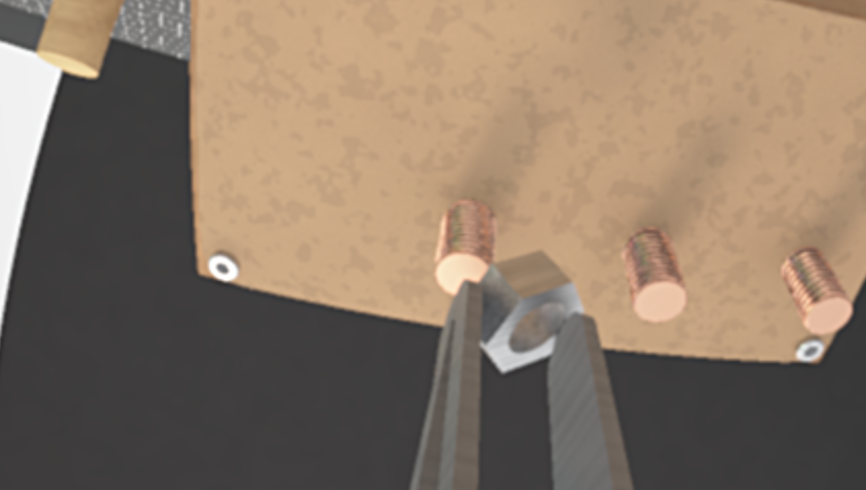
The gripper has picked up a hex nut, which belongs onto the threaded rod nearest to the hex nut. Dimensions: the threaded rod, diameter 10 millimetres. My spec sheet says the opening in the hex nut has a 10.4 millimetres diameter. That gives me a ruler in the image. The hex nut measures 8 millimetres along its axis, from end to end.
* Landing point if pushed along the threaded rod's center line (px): (507, 271)
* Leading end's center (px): (506, 293)
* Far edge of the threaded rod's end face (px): (462, 297)
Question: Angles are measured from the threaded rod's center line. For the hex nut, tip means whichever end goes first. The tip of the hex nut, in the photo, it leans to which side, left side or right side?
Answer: left
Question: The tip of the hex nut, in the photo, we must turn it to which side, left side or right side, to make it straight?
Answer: right
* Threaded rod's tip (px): (463, 275)
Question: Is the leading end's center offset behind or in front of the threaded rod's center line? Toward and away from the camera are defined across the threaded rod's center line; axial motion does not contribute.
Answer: In front
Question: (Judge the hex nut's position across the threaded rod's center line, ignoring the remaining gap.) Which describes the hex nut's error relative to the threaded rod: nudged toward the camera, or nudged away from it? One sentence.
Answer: It's nudged toward the camera.
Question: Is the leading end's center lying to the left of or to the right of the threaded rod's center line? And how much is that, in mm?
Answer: Right, 7.1 mm
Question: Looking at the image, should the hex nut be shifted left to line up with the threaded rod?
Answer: Yes
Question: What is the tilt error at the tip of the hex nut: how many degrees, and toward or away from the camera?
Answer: 6° toward the camera
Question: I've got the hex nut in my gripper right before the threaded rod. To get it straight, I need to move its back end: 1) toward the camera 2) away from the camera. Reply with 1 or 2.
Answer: 1
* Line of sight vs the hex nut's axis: 56°
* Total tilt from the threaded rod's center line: 35°
